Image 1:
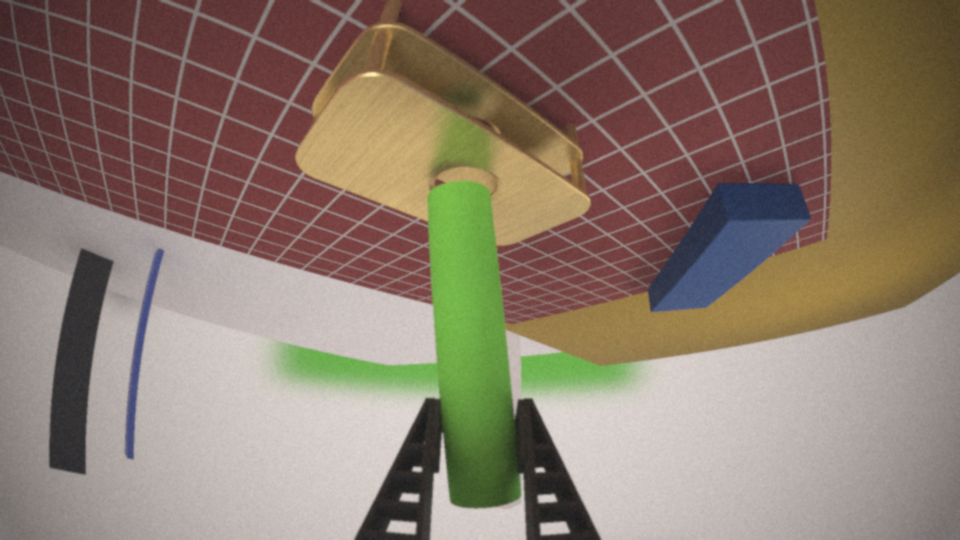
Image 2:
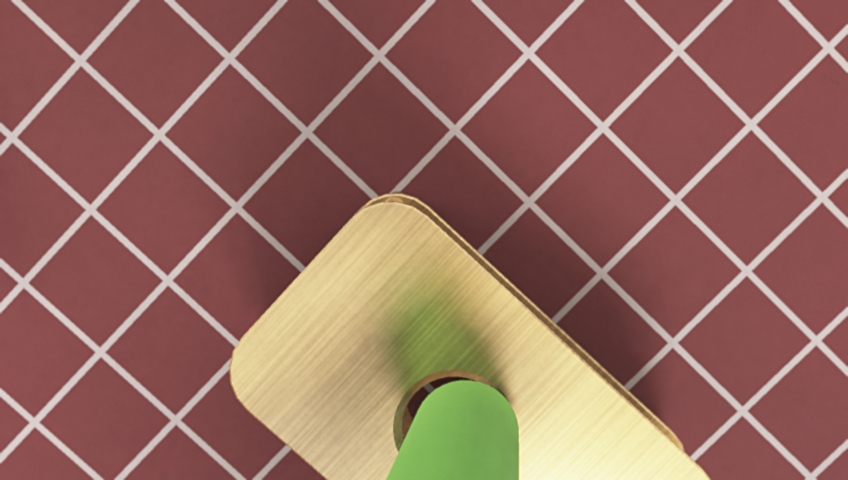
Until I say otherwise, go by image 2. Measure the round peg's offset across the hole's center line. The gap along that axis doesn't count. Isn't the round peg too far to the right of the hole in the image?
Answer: Yes
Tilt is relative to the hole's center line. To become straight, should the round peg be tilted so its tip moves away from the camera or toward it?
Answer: It should be tilted so its tip moves toward the camera.
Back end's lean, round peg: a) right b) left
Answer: b
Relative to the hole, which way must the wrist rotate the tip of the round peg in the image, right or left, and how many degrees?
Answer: Left, 5.1 degrees
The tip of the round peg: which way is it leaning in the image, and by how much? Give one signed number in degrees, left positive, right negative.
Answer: -5.1°
